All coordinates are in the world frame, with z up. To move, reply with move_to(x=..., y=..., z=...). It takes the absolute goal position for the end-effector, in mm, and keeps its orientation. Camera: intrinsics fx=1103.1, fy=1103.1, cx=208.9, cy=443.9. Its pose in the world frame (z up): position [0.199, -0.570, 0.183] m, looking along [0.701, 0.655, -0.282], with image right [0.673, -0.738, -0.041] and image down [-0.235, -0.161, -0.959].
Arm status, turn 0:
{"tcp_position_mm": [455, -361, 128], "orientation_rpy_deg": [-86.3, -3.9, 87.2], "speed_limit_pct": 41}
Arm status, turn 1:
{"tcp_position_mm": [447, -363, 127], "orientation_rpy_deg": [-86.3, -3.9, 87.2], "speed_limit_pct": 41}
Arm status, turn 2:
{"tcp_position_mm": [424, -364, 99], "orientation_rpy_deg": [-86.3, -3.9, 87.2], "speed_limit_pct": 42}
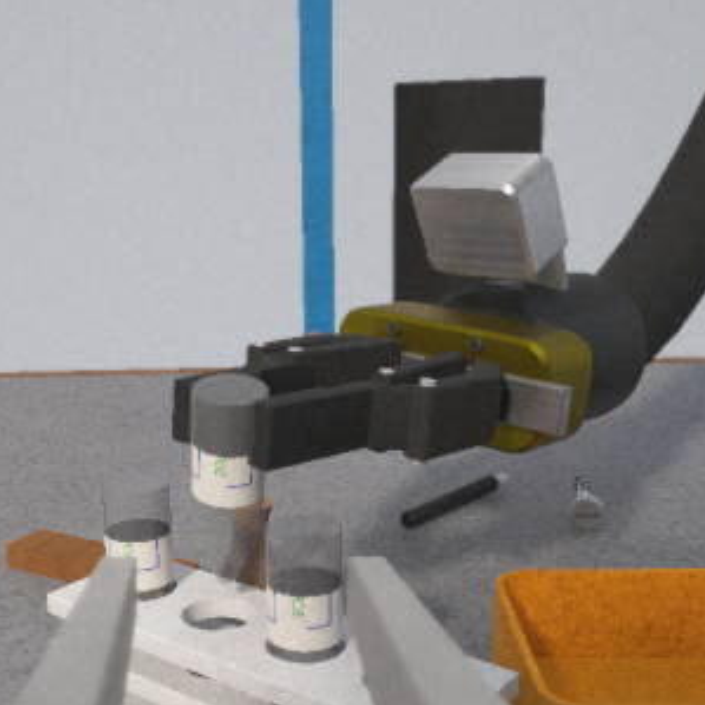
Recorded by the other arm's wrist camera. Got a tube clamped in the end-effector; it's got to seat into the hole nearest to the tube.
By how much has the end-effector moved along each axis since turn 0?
[-31, -3, -29]
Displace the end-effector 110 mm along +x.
move_to(x=534, y=-364, z=99)
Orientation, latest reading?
[-86.3, -3.9, 87.2]
